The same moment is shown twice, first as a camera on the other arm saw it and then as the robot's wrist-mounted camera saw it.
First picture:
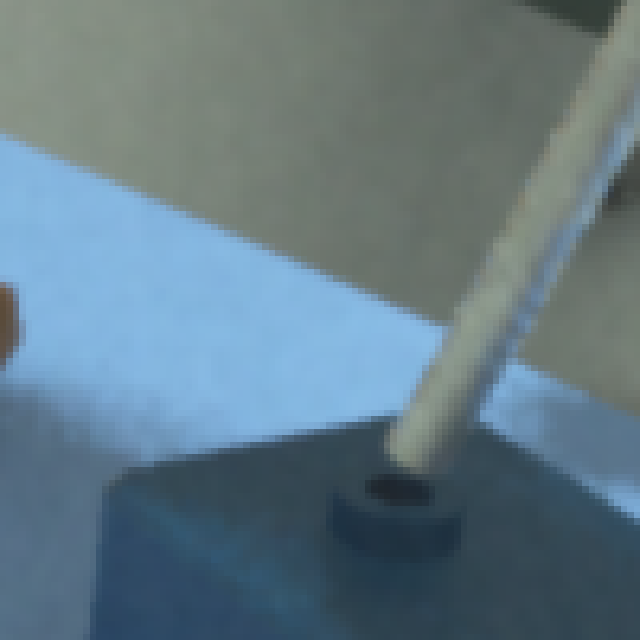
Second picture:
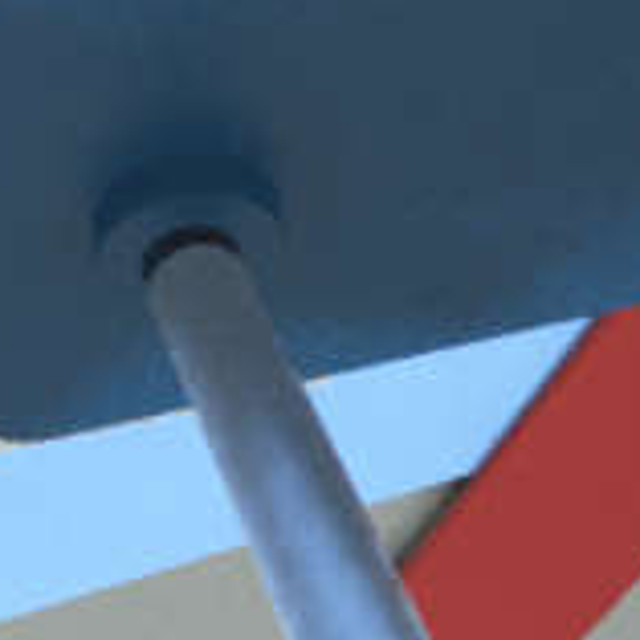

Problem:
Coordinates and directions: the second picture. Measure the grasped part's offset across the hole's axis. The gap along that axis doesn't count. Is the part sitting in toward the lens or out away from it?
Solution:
in
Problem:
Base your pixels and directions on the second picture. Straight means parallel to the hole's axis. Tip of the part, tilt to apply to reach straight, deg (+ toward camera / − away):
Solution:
18°
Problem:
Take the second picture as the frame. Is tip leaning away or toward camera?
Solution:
away
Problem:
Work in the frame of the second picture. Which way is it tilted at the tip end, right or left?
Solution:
left
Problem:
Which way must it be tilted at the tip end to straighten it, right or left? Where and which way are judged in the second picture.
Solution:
right
